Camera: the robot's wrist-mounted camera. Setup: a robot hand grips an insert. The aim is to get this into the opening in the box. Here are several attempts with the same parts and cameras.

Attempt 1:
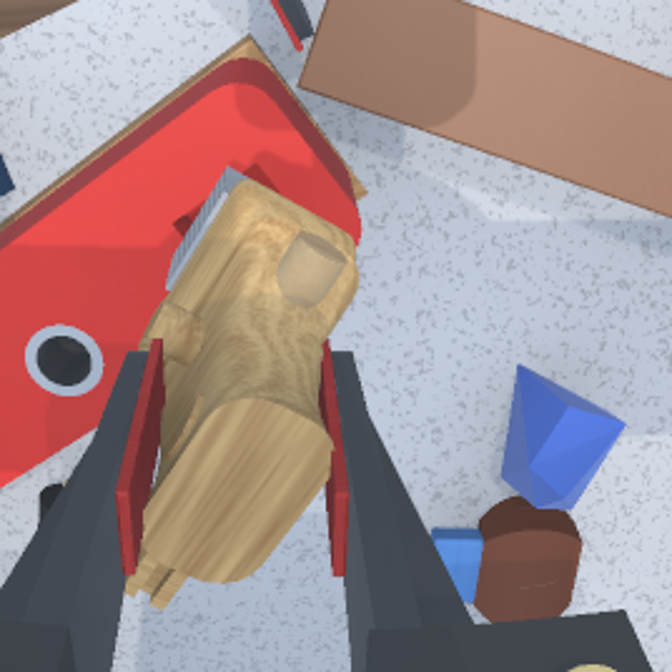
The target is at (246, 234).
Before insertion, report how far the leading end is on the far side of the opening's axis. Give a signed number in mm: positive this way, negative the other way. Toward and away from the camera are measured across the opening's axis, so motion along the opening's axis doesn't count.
-2.3
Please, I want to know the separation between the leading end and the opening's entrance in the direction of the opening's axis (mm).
7.7 mm

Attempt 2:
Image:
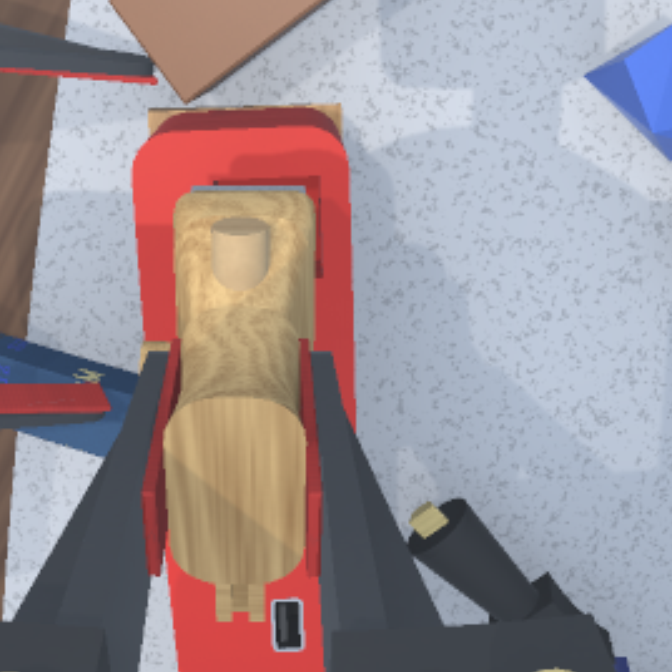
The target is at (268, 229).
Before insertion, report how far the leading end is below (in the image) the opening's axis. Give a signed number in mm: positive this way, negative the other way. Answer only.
-1.2
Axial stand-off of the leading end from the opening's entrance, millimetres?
Can't tell exactly from nearly end-on: probably 4 to 22 mm. A look from the side would settle it.

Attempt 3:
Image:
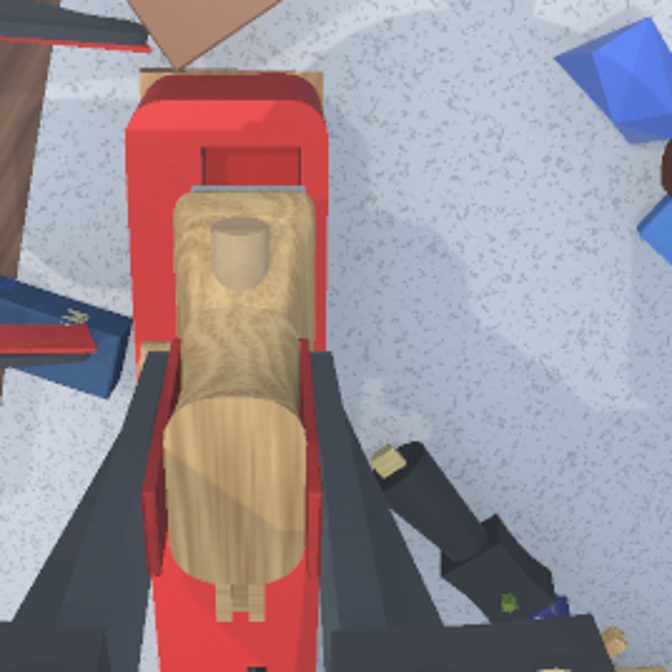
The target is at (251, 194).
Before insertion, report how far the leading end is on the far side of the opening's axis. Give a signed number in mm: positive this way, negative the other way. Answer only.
0.0
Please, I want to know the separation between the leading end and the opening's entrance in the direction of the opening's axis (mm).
22.8 mm

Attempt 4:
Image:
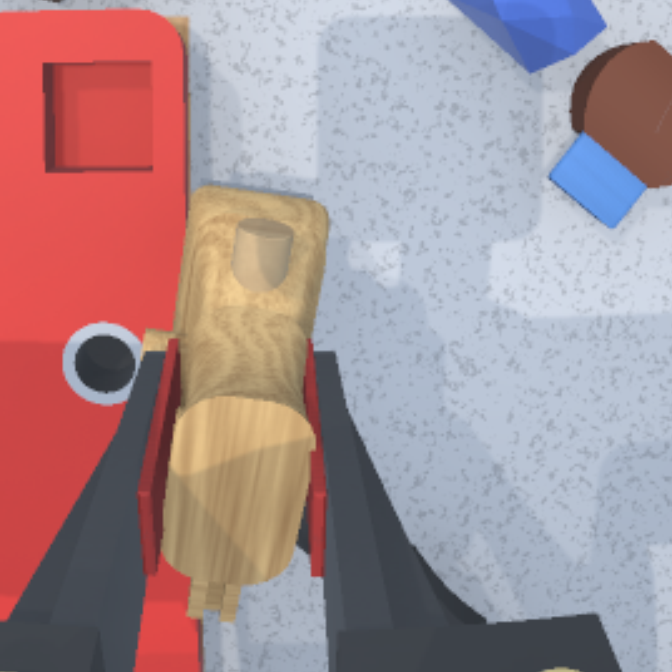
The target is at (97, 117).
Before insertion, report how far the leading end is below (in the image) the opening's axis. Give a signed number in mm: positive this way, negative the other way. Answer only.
+19.4
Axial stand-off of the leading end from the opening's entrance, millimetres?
Can't tell exactly from nearly end-on: probably 0 to 15 mm. A look from the side would settle it.

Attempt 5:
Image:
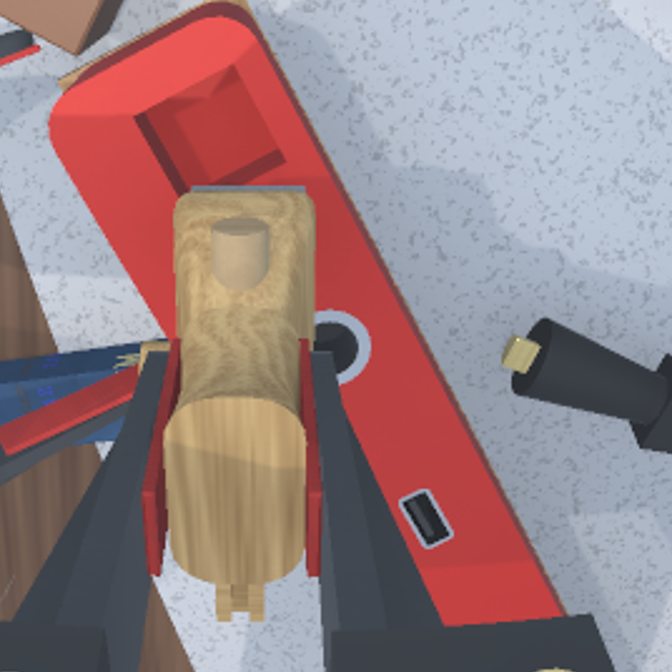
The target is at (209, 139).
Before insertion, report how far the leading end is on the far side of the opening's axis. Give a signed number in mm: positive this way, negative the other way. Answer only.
+15.8
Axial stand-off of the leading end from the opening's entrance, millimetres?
Can't tell exactly from nearly end-on: probably 0 to 13 mm. A look from the side would settle it.

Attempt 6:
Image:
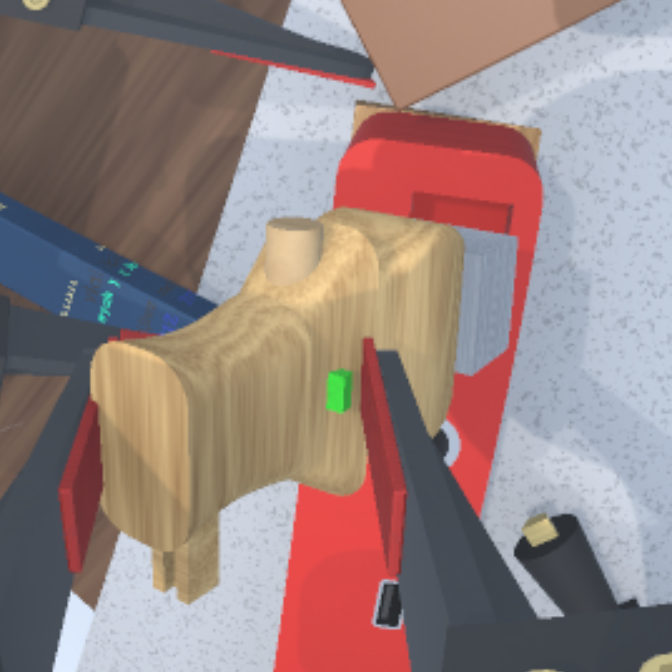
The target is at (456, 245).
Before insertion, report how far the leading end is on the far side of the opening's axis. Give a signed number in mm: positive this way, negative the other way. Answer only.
-2.2
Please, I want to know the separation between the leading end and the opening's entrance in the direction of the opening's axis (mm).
23.7 mm

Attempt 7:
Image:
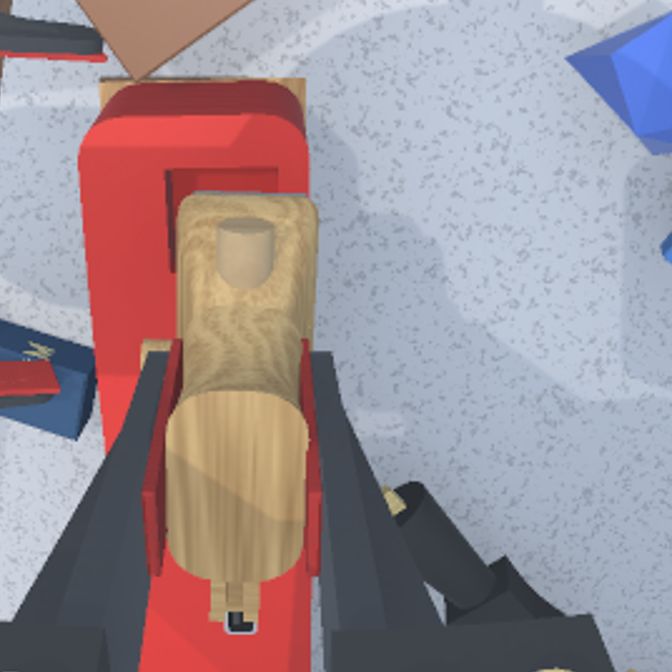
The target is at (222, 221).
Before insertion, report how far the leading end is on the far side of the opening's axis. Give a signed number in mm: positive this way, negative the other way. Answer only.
+3.3
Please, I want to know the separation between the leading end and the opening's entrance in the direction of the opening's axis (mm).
0.5 mm

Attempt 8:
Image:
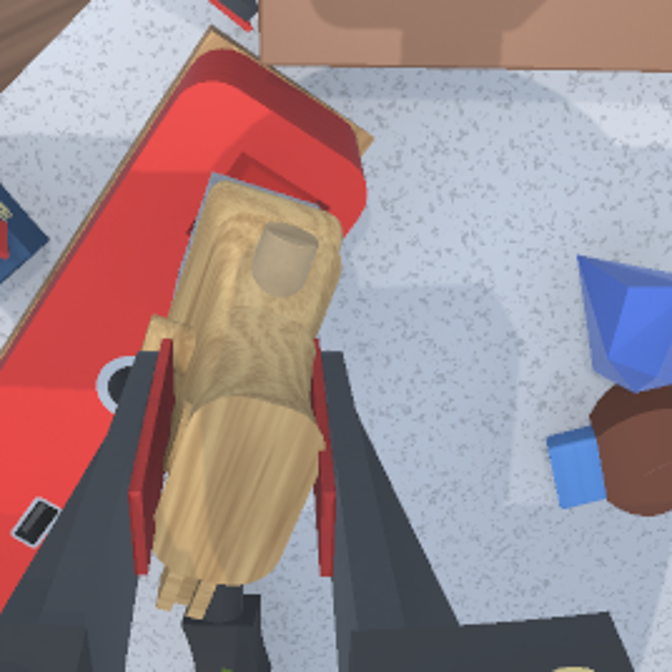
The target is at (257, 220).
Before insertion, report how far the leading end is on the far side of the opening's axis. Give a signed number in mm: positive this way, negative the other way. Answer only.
-1.0
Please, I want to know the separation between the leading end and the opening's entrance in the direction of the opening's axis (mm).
9.8 mm
